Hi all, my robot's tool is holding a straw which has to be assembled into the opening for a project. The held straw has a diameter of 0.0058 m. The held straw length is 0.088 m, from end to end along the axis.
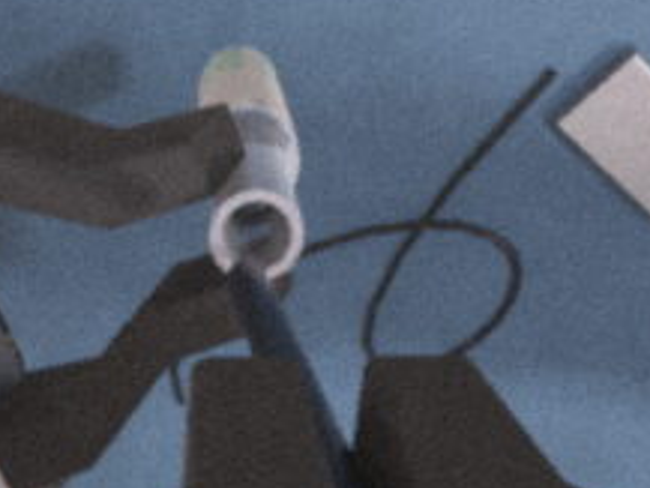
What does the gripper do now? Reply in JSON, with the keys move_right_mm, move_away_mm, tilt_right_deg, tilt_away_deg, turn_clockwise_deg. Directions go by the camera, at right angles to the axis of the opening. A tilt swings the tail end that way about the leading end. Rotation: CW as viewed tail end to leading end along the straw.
{"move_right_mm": 2.0, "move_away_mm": -1.0, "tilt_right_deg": -5, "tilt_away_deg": 1, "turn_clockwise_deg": 0}
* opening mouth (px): (256, 236)
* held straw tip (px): (246, 278)
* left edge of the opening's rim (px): (220, 241)
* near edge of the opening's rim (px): (252, 201)
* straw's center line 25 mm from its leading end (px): (270, 336)
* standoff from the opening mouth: 16 mm
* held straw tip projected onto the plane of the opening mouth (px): (243, 245)
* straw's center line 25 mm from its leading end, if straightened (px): (251, 342)
